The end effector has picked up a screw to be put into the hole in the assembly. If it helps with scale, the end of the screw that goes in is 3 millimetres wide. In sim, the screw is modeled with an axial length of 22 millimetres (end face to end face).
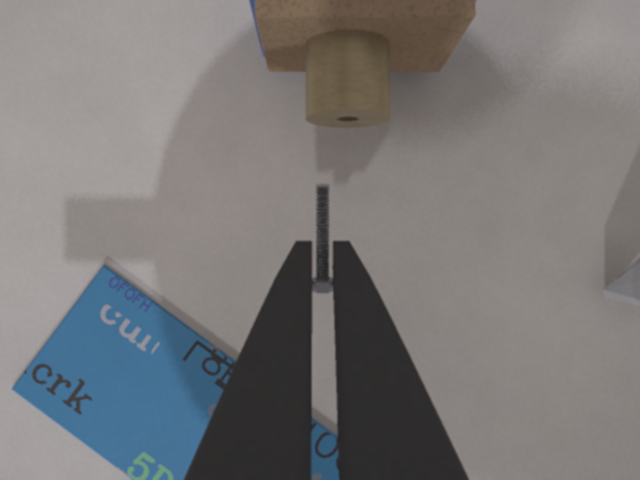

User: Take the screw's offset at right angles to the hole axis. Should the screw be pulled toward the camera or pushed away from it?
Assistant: pulled

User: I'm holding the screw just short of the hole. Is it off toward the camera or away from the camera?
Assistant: It's off away from the camera.

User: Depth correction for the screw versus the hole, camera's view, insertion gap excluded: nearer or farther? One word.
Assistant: nearer

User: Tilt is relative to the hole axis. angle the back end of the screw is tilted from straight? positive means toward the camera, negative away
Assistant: -14.3°

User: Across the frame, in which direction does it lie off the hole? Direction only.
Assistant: left
